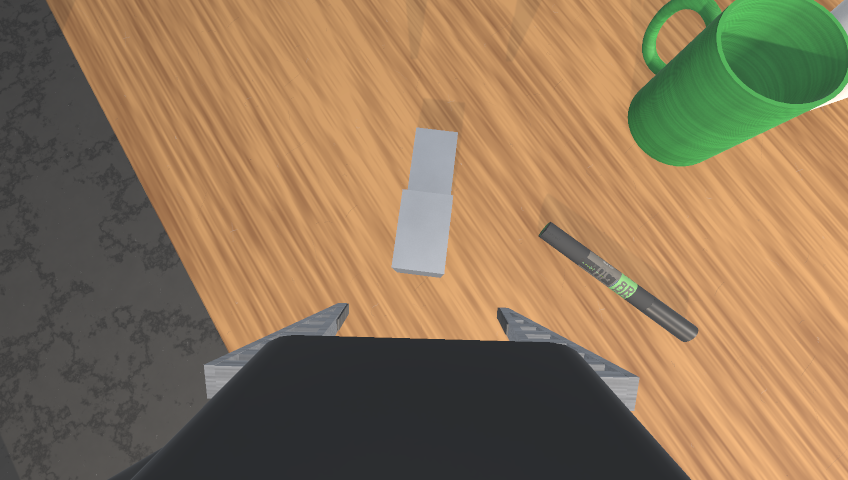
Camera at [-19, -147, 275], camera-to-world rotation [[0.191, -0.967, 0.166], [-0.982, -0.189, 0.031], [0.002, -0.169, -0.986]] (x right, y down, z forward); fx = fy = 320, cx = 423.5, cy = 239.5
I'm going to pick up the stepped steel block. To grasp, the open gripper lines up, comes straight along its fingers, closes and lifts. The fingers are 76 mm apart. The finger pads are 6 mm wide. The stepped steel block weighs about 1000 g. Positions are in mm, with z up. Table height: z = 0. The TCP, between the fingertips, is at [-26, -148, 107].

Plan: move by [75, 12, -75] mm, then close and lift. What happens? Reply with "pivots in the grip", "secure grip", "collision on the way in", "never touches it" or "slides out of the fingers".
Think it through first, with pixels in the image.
Open fingertips: [378, 205] and [475, 208]
Their height above the table: 32 mm
Way in: clear.
The fingers overlap it by 19 mm from their tips.
Width at the pads: 38 mm
Once gripped, the pads press on it about 5° from head-on.
Weight: about 1000 g
Center of mass: [425, 221]
The pads can hold that.
Answer: secure grip
